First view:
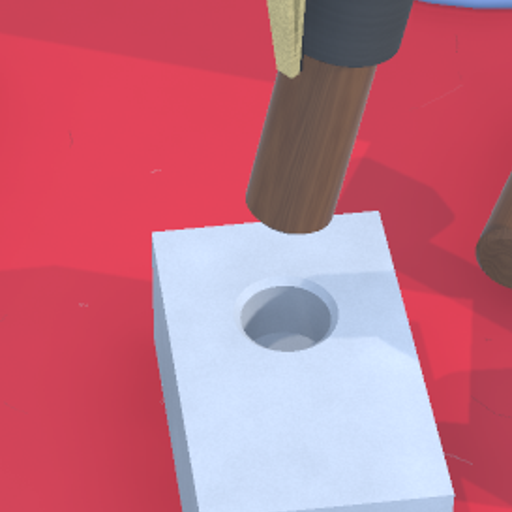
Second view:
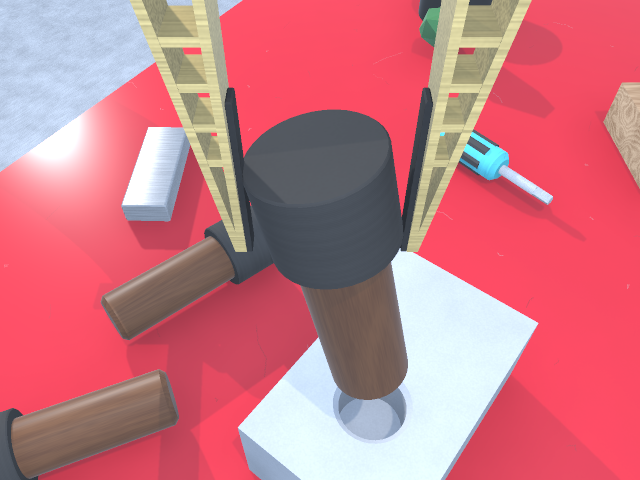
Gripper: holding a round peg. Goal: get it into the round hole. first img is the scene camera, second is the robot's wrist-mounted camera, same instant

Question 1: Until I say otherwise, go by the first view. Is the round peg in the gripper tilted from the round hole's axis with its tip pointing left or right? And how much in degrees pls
11° left
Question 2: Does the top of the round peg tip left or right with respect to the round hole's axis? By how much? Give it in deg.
11° right
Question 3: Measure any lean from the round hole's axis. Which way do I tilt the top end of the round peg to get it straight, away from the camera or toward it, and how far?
Toward the camera, 6 degrees
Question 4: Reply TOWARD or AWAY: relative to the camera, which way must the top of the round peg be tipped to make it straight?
TOWARD
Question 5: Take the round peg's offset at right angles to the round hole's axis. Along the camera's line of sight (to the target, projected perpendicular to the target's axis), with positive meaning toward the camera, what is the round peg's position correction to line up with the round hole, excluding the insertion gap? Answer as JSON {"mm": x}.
{"mm": 4.9}
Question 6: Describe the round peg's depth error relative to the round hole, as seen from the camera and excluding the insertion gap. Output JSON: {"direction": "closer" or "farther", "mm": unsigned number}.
{"direction": "farther", "mm": 4.9}
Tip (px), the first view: (287, 210)
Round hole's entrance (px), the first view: (285, 313)
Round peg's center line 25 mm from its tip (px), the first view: (308, 136)
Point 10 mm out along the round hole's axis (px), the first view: (286, 287)
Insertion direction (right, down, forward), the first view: [0.04, 0.72, 0.70]
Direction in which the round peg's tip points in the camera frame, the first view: [-0.15, 0.76, 0.63]
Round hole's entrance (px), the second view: (372, 404)
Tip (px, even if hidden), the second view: (370, 368)
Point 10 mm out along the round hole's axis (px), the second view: (374, 391)
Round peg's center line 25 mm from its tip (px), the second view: (357, 321)
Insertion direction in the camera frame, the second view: [0.00, 0.64, 0.77]
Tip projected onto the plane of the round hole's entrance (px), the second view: (363, 413)
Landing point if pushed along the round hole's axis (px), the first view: (285, 300)
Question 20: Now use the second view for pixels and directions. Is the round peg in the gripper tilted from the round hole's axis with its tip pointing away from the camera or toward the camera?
Toward
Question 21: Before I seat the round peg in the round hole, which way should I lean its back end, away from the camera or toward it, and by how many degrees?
Toward the camera, by 2 degrees.
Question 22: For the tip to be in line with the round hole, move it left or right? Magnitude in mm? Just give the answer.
2.7 mm right
